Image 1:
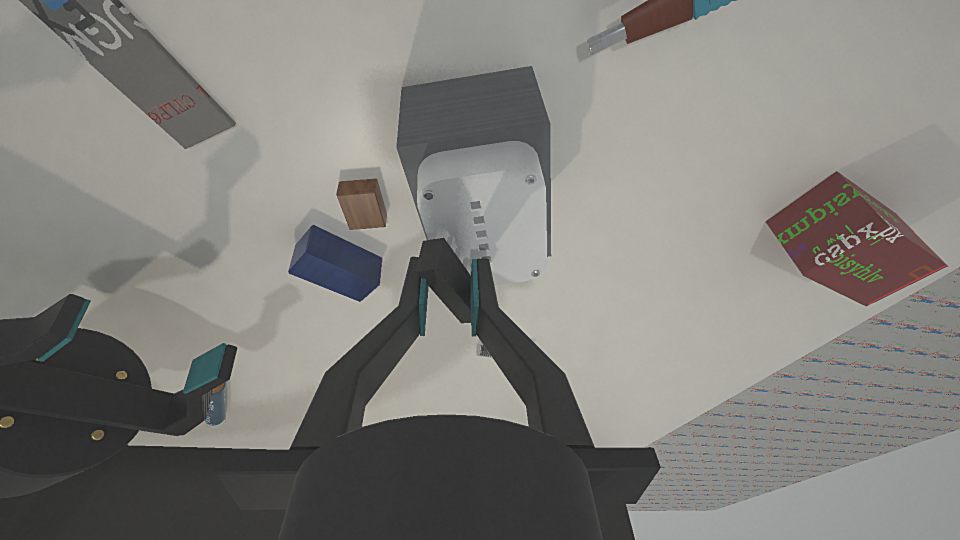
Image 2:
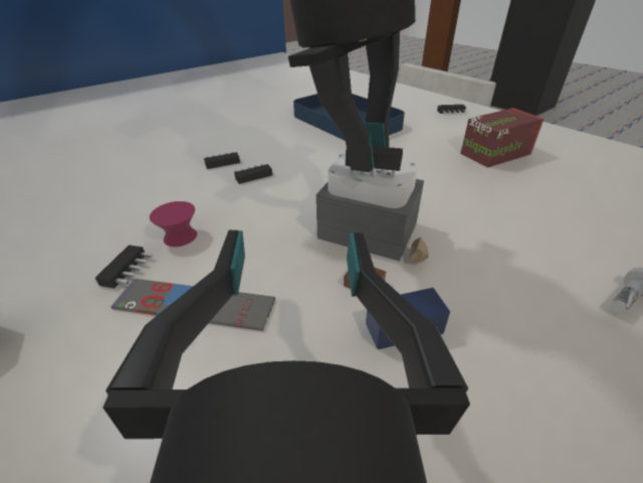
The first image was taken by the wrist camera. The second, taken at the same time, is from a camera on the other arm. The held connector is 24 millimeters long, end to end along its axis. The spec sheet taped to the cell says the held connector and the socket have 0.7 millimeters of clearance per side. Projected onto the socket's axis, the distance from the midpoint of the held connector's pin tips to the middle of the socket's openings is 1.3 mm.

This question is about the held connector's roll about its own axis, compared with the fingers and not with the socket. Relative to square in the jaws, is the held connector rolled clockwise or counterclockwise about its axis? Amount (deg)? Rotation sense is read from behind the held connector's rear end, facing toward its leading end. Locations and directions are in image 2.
26° counterclockwise
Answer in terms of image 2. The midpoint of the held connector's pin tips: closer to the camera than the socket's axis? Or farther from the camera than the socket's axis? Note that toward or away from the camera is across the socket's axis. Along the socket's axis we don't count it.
closer
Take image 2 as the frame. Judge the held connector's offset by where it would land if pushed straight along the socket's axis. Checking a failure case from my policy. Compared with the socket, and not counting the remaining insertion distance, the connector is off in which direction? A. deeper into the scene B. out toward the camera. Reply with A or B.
B
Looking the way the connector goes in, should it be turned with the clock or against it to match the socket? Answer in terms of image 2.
With it
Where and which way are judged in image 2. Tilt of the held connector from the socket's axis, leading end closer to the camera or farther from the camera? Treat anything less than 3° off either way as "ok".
farther
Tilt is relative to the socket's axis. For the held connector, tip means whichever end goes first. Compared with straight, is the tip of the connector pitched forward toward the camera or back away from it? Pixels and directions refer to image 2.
The tip is pitched back away from the camera.
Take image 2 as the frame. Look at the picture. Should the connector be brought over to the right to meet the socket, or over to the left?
left
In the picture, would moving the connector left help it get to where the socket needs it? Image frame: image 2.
Yes
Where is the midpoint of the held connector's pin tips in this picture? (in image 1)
[459, 249]
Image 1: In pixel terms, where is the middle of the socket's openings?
[481, 234]
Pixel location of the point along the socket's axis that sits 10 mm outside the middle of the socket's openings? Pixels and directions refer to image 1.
[482, 252]
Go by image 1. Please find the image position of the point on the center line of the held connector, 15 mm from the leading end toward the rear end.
[453, 279]
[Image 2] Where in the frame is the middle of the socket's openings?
[369, 169]
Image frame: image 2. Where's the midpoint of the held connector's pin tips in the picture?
[371, 174]
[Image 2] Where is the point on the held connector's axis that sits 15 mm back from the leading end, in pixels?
[373, 159]
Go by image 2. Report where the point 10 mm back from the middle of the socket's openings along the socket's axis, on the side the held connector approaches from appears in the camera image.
[369, 158]
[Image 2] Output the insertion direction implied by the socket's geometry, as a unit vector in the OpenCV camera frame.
[0.02, 0.78, 0.62]
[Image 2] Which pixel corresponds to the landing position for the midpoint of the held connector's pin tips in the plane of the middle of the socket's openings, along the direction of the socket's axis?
[371, 176]
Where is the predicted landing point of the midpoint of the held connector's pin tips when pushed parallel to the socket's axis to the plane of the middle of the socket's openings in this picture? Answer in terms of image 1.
[459, 247]
